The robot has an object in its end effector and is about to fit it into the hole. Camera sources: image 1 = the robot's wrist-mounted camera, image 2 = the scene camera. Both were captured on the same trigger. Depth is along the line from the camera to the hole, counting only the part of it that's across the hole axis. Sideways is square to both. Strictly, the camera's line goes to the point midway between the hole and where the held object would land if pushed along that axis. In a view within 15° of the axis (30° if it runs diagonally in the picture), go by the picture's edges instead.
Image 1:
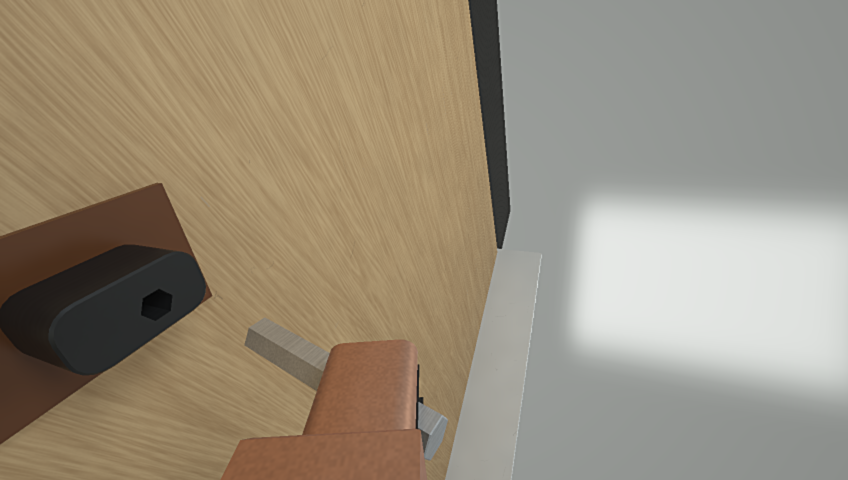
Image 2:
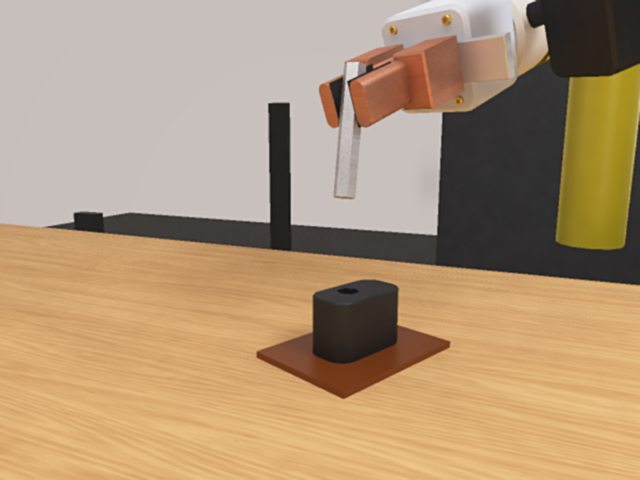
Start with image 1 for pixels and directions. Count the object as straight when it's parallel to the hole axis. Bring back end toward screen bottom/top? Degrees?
Toward screen top, 12°
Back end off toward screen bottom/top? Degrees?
Toward screen bottom, 12°
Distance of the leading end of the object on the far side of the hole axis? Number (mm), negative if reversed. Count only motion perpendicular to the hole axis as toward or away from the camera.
2.4
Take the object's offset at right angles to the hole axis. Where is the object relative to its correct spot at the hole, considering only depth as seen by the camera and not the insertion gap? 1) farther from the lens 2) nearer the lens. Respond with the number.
1
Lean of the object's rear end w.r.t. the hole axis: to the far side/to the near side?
near side
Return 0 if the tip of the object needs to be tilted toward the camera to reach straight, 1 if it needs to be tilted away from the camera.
0
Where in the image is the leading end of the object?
[259, 333]
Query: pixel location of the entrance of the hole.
[157, 304]
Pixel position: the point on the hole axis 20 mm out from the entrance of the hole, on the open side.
[197, 314]
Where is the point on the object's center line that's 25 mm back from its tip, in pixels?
[317, 367]
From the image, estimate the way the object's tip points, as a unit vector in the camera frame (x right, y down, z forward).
[-0.85, -0.24, 0.47]
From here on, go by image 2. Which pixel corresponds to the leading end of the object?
[344, 198]
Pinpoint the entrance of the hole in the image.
[348, 291]
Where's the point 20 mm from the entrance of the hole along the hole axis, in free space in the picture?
[348, 250]
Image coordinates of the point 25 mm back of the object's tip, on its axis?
[348, 145]
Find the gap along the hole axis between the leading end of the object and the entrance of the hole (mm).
45.1 mm
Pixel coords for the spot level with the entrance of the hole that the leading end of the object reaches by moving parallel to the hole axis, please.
[343, 290]
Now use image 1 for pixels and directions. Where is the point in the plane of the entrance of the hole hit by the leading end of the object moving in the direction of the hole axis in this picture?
[161, 310]
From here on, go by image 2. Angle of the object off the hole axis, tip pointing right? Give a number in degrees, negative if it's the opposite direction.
-4
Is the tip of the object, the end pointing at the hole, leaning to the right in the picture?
No
